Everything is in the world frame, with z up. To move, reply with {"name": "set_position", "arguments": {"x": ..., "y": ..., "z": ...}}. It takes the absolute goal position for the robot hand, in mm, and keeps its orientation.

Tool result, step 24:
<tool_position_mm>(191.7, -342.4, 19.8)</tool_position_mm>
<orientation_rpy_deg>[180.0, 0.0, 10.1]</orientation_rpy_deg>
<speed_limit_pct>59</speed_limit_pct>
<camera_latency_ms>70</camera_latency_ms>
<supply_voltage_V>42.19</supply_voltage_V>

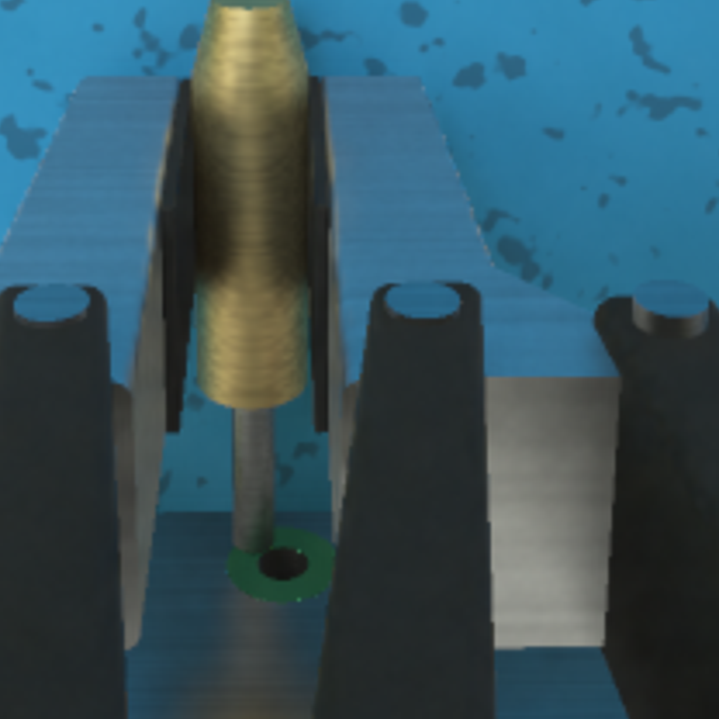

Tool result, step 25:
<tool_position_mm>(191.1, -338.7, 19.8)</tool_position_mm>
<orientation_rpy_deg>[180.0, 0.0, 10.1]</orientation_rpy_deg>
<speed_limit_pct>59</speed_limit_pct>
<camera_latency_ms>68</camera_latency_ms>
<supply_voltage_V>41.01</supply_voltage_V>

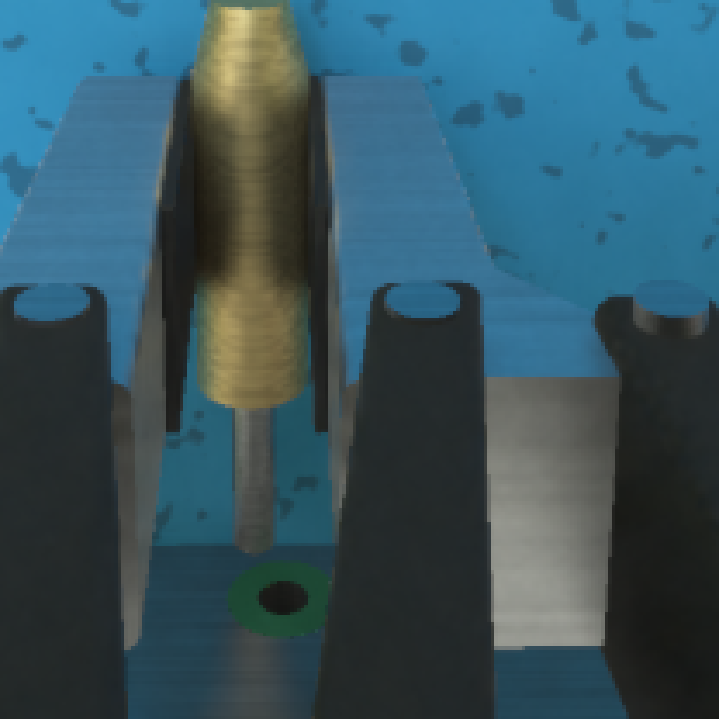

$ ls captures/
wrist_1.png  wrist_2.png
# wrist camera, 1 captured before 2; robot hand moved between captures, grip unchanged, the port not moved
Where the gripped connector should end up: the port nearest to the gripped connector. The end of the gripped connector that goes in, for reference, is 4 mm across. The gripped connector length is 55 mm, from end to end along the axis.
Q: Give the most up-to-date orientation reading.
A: [180.0, 0.0, 10.1]
